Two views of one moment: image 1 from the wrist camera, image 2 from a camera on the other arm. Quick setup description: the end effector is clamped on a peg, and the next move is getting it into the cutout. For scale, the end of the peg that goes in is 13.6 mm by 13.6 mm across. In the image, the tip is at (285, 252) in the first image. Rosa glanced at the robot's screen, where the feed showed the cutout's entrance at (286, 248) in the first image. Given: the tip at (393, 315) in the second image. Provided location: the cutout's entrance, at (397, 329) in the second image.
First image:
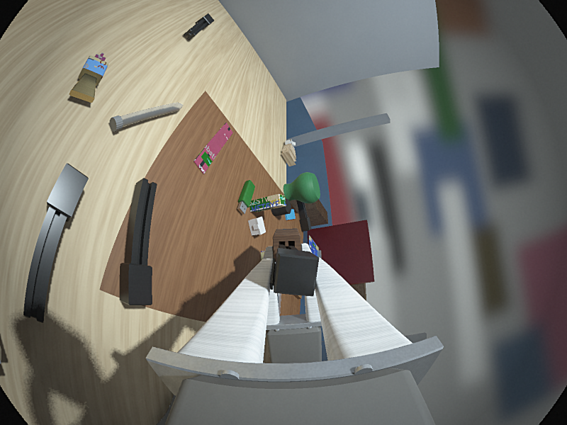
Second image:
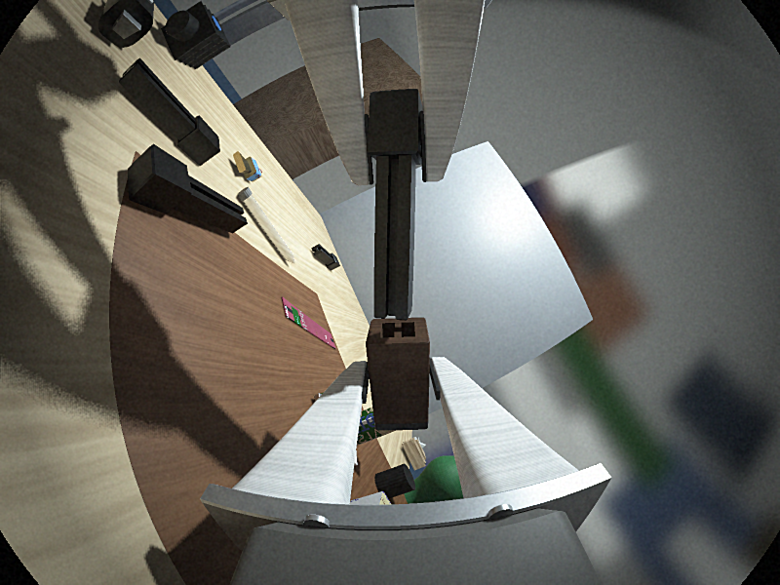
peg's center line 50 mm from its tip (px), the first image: (289, 261)
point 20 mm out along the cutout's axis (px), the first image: (286, 253)
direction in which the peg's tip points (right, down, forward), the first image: [-0.05, 0.08, 1.00]
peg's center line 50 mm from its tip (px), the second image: (396, 192)
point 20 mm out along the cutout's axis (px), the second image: (395, 285)
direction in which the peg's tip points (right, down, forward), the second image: [-0.02, 0.98, 0.21]
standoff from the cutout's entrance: 7.6 mm
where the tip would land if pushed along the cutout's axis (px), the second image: (394, 331)
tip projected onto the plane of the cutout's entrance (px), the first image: (285, 250)
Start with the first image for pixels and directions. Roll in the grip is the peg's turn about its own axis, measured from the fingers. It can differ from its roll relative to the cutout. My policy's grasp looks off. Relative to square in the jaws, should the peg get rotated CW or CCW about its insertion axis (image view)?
CCW
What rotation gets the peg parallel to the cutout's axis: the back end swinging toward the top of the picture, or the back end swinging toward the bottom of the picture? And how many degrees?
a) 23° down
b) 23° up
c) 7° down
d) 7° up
c
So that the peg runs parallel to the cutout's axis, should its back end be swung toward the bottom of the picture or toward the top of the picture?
down
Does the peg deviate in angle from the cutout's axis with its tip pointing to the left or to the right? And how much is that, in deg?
left, 4°
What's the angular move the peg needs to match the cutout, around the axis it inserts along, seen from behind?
9 degrees counterclockwise
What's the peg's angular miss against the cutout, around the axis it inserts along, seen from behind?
9 degrees clockwise
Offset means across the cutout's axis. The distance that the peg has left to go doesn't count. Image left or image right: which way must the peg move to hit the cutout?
Image right
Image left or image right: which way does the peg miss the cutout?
Image left
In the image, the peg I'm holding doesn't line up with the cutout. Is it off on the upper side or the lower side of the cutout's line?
lower
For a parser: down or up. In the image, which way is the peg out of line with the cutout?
down
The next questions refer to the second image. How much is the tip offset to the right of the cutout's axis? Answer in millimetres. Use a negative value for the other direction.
-1.5
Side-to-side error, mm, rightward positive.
-1.5 mm
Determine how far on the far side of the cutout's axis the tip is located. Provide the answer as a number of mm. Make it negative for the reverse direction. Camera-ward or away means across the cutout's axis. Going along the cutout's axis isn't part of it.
-1.9
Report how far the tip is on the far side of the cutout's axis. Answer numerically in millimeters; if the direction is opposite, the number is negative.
-1.9
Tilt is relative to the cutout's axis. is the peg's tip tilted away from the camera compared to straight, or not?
no
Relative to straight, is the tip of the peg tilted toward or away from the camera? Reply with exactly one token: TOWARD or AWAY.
TOWARD
